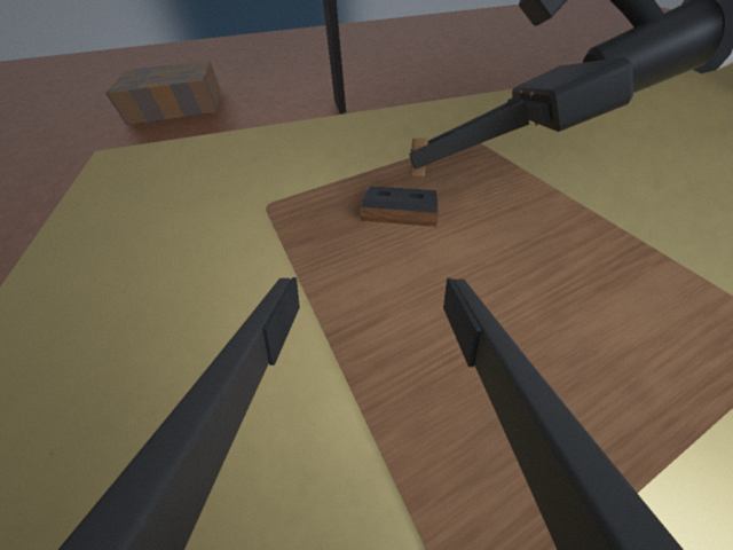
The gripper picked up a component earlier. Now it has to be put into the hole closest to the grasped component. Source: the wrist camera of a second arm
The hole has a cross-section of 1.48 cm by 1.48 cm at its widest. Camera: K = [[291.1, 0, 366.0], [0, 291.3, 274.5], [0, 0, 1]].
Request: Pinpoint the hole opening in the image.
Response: (416, 195)
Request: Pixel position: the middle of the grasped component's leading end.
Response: (417, 174)
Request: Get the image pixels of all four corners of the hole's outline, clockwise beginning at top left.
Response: (409, 193), (423, 193), (423, 198), (408, 197)
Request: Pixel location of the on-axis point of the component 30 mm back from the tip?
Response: (419, 141)
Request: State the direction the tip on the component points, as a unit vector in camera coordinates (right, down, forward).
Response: [0.01, 0.87, 0.49]
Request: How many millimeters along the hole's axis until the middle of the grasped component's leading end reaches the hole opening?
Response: 22.6 mm
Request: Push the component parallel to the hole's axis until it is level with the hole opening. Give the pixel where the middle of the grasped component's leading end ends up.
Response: (415, 197)
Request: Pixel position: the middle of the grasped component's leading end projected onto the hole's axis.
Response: (418, 173)
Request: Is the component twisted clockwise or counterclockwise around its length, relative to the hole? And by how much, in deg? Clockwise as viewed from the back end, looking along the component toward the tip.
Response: Hard to tell from this view: somewhere between 22° clockwise and 15° counterclockwise. A closer look or another angle would help.
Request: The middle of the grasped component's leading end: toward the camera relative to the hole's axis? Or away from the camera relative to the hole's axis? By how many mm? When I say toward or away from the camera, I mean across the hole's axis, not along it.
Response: Can't tell exactly from this view: somewhere between 8.0 mm toward and 8.0 mm away. I'd look again from closer, or from another side.
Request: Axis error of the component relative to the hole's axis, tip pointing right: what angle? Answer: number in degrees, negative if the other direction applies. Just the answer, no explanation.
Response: 2
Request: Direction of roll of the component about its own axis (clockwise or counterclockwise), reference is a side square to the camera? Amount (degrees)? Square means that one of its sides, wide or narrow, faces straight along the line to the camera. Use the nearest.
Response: Hard to tell from this view: somewhere between 21° clockwise and 16° counterclockwise. I'd look again from closer, or from another side.
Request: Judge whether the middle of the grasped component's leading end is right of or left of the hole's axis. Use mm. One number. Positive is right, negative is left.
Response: -0.9
